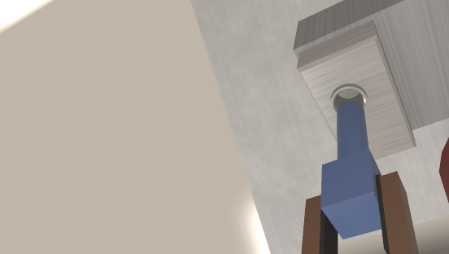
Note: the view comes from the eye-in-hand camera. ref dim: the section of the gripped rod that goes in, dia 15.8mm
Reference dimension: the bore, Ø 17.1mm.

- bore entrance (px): (349, 103)
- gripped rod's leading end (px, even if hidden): (350, 112)
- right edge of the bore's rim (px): (364, 102)
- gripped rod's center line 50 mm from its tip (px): (354, 171)
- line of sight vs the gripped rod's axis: 32.9 degrees
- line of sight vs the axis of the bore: 31.7 degrees
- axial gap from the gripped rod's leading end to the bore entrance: 5.8 mm
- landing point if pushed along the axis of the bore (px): (350, 106)
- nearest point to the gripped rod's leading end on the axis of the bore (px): (349, 108)
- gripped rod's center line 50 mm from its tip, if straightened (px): (354, 171)

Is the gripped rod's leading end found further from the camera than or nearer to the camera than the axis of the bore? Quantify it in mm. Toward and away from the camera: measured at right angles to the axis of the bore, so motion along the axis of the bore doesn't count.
further, 2.2 mm

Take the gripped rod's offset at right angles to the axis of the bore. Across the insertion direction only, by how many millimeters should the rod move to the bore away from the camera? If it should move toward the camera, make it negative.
-2.2 mm

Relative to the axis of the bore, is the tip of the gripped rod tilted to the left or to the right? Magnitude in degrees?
left, 0.1 degrees

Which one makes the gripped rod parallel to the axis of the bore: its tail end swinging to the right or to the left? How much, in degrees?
left, 0.1 degrees
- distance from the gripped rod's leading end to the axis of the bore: 2.2 mm
